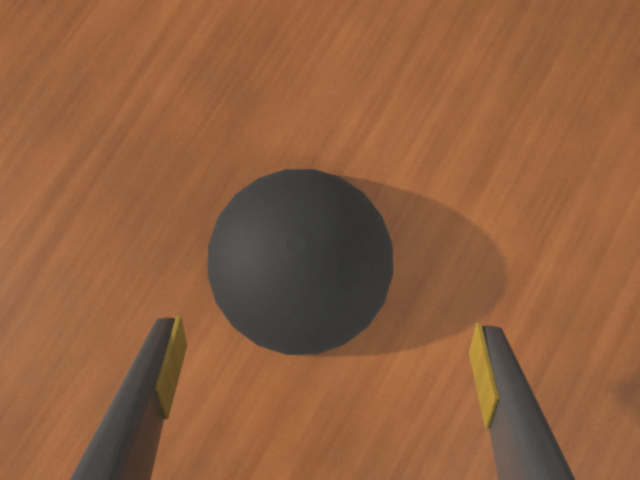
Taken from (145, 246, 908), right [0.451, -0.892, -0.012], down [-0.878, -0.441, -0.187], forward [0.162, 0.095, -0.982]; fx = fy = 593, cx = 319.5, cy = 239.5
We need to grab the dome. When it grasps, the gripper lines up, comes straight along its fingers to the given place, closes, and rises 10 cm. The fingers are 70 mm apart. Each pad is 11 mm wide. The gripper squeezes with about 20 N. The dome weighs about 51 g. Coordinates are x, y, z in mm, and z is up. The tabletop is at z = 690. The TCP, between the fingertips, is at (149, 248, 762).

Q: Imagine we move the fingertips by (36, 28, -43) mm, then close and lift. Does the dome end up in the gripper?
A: No
